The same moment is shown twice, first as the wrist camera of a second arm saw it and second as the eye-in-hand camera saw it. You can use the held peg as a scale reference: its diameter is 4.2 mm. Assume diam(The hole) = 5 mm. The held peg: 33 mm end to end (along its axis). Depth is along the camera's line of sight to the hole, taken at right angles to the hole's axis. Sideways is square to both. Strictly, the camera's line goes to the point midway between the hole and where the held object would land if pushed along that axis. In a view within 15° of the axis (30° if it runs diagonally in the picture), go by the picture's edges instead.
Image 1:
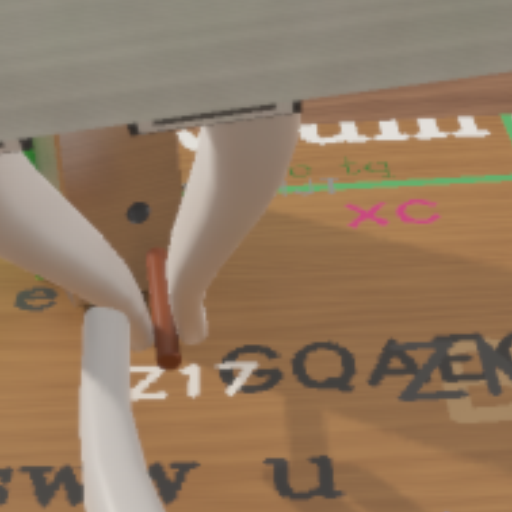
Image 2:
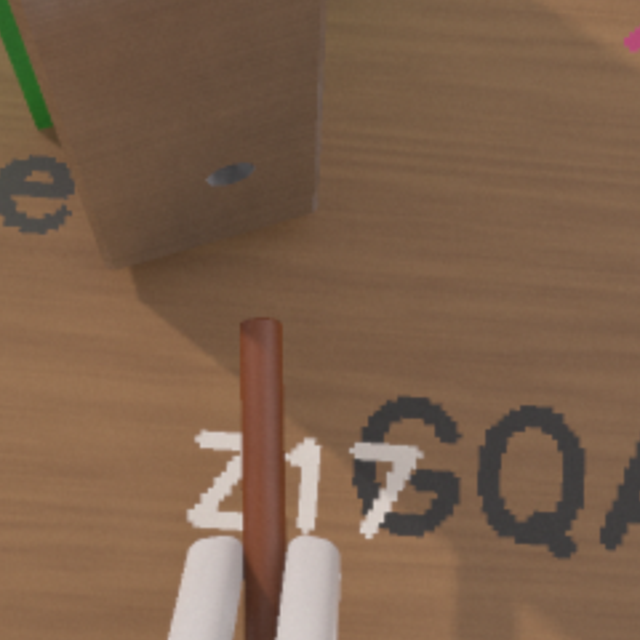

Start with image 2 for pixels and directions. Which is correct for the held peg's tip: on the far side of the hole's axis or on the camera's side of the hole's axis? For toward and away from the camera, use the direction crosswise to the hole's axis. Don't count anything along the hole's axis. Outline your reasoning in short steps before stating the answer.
Image 2: tip at (260, 321), hole at (231, 174)
Image 1: tip at (157, 255), hole at (138, 212)
Let g be the gap along the axis, d the offset away from image 2's camera, and s the offset to the right in image 2
s ≈ -1.7 mm
In image 2 it looks 14.7 mm out along the axis: 0.93 g + 0.37 d = 14.7
In image 1 it looks 8.6 mm out along the axis: 0.54 g + 0.77 d + 0.33 s = 8.6
Solving: g = 15.4 mm, d = 1.1 mm
So: far side

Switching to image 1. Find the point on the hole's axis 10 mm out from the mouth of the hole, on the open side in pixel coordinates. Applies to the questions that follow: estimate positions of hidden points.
(155, 235)

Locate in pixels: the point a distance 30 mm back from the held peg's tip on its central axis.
(168, 352)

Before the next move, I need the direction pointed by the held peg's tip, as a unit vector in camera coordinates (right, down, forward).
[-0.04, -0.50, 0.87]

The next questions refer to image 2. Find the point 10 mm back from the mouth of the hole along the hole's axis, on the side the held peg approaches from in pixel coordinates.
(260, 264)

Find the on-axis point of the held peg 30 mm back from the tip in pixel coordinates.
(266, 627)

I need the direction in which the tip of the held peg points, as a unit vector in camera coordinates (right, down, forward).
[-0.03, -0.98, 0.19]

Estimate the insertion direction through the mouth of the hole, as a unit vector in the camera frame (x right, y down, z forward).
[-0.32, -0.92, 0.22]

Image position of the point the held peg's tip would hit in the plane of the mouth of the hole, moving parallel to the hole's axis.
(216, 184)

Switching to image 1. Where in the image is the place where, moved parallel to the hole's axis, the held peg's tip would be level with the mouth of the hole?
(131, 220)

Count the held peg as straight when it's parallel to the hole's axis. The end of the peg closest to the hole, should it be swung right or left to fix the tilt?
It should be swung left.

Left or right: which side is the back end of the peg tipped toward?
Left
